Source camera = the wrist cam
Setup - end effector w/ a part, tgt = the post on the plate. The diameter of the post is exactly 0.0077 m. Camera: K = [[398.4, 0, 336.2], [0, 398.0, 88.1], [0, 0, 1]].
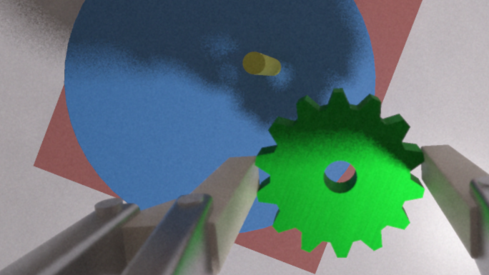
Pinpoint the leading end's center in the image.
[339, 167]
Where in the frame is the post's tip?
[254, 63]
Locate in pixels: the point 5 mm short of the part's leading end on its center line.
[340, 173]
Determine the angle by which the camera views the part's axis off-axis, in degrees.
19°
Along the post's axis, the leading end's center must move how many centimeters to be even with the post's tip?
Hard to tell from nearly end-on: probably 1 to 2.5 cm. A side view would settle it.
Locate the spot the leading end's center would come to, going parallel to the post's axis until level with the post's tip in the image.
[339, 153]
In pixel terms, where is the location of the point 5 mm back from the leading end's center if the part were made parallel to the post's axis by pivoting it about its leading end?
[339, 171]
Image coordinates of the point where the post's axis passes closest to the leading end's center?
[238, 59]
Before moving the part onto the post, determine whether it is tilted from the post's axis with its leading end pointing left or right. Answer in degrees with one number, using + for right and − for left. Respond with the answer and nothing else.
-1
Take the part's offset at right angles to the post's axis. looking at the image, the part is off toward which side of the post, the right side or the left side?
the right side
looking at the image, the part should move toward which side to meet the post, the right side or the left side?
the left side
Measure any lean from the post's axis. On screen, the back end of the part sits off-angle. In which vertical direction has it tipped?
Down
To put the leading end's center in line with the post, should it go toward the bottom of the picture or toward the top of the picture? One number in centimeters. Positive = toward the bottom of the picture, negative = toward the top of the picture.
-3.1
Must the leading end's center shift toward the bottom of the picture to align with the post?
No
